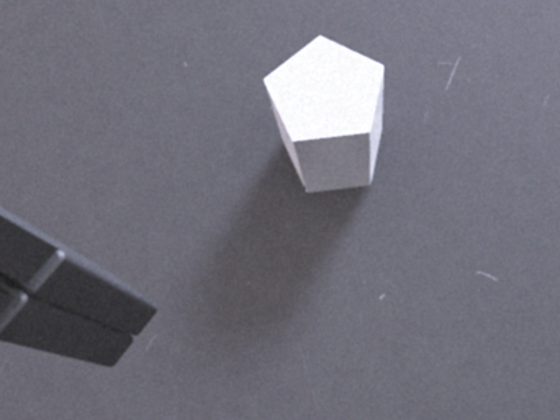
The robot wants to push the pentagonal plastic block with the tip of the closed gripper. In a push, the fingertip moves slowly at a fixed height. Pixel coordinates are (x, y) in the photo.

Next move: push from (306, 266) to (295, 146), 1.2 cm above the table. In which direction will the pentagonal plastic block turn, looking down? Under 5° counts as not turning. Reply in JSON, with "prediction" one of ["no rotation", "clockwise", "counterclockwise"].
{"prediction": "clockwise"}
